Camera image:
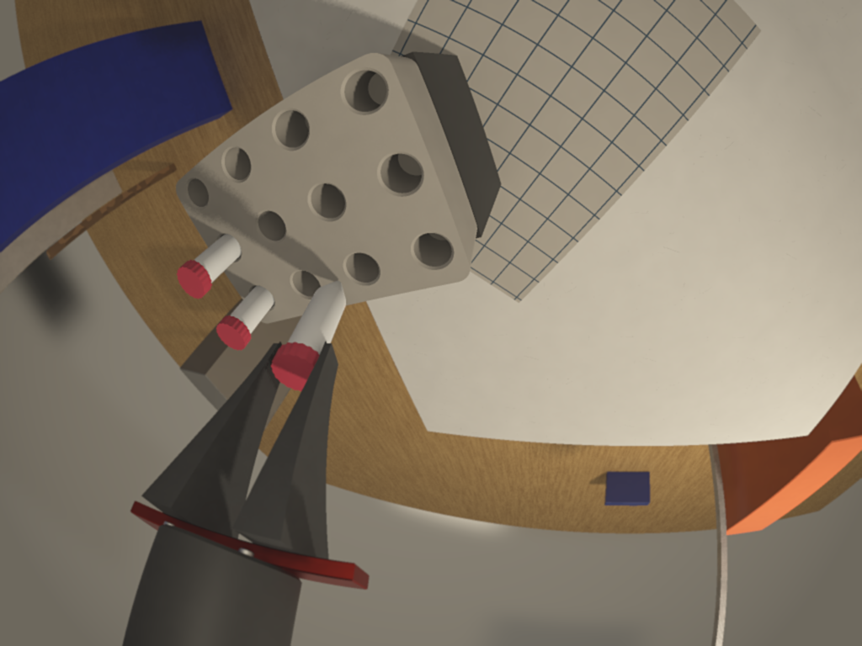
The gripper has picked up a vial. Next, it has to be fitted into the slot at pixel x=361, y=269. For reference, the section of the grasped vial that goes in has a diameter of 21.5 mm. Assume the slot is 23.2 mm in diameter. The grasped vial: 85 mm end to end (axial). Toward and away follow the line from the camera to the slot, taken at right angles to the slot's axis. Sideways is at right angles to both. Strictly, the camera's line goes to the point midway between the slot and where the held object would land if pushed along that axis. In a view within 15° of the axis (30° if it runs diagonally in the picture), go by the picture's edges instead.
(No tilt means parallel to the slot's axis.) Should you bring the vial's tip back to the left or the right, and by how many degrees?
The right, 5°

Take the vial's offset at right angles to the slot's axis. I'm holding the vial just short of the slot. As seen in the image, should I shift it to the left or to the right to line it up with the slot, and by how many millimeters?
To the right, 7.7 mm

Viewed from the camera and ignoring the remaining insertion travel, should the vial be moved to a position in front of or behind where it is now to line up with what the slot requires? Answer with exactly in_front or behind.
in_front

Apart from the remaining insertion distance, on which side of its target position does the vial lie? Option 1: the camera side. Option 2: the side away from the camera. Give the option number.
2

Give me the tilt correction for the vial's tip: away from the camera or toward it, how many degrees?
Toward the camera, 7°

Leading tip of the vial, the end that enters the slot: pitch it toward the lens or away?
Toward the lens
